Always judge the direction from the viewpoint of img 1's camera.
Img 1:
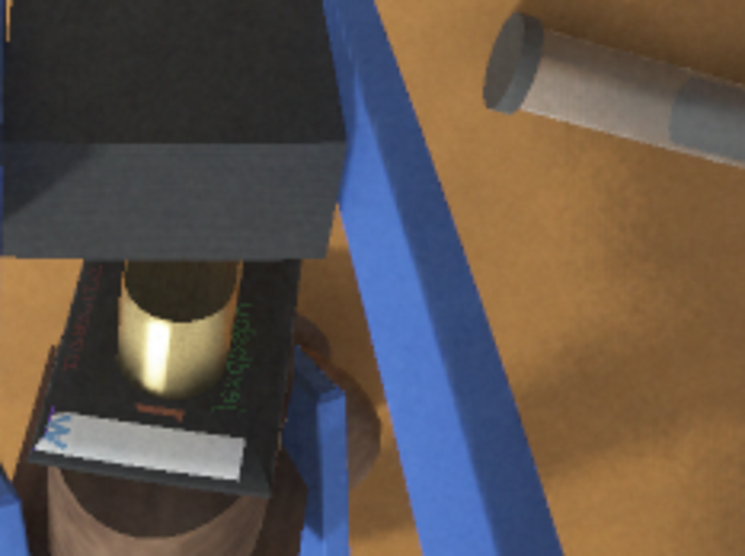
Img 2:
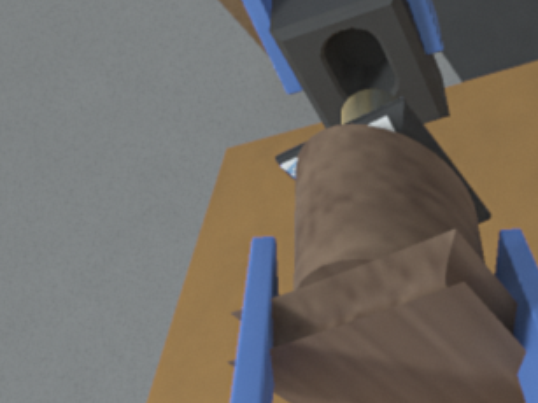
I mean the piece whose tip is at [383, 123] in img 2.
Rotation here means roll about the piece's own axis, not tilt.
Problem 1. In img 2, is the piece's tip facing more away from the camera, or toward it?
away
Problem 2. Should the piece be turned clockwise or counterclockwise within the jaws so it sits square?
counterclockwise
